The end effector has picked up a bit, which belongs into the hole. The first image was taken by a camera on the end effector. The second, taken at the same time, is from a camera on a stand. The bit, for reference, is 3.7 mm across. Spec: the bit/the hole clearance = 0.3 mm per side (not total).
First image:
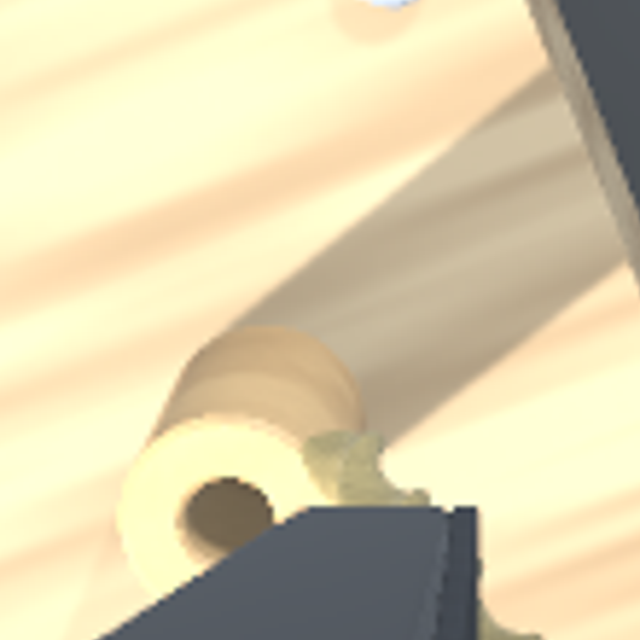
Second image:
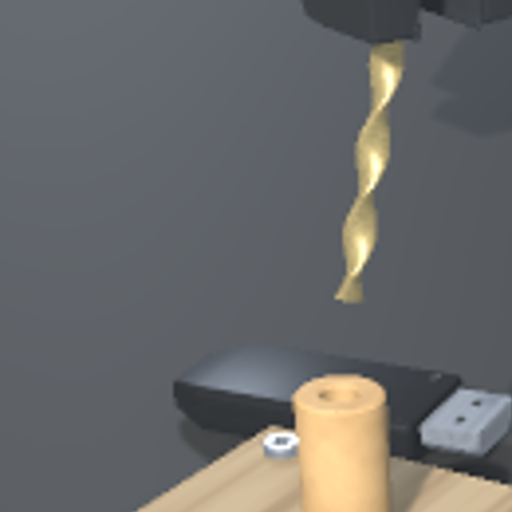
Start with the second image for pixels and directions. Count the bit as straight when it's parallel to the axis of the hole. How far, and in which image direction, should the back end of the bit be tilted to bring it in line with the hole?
12° to the left

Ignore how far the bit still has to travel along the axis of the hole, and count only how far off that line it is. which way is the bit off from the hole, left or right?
right

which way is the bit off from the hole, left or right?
right

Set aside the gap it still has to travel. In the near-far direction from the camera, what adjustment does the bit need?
Move it nearer the camera.

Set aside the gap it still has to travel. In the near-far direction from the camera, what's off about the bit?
It's too far from the camera.

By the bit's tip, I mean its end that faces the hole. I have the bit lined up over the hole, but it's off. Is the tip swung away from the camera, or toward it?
Toward the camera.
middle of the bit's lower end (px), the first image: [341, 449]
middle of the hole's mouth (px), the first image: [228, 523]
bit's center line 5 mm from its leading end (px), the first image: [363, 480]
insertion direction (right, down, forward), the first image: [-0.01, -0.26, 0.97]
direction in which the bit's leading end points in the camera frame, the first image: [-0.27, -0.24, 0.93]
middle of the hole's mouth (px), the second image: [339, 392]
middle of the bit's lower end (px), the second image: [349, 299]
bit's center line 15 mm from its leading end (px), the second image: [370, 164]
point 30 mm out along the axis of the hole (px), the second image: [321, 122]
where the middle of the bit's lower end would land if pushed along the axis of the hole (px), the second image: [353, 363]
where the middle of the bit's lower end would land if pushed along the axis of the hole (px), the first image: [353, 403]

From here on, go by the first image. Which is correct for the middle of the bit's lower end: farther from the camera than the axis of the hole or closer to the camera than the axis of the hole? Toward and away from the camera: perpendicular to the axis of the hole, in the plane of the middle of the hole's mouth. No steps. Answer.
closer

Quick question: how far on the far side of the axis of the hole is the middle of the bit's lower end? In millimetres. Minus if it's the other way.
-7.3

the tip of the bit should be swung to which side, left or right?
right

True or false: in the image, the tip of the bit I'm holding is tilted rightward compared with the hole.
False
